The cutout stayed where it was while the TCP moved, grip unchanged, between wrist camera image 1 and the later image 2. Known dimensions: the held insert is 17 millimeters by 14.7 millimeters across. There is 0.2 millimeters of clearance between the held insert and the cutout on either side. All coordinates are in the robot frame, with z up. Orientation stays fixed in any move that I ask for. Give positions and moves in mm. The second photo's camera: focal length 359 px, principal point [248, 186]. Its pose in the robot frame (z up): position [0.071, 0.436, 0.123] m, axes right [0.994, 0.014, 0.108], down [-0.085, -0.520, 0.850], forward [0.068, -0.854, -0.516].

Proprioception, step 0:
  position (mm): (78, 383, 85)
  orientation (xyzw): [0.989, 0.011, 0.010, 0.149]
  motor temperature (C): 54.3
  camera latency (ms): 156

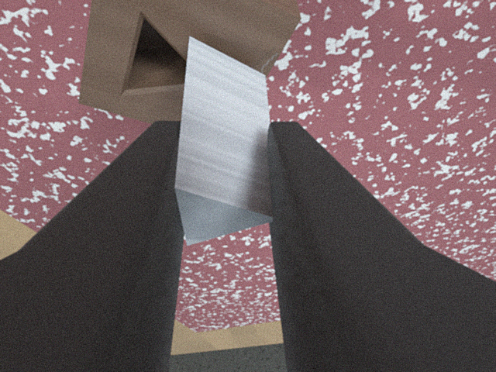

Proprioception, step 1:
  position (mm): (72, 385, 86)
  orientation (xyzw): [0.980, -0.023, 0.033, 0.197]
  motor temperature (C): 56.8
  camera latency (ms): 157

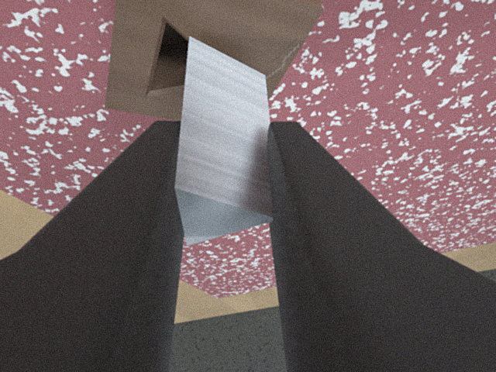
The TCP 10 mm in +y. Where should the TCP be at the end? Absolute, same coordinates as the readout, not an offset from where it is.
(72, 395, 86)

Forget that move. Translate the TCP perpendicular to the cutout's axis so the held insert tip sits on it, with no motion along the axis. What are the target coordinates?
(65, 385, 86)

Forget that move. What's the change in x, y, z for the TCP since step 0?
(-6, 2, 1)

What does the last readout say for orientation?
[0.980, -0.023, 0.033, 0.197]
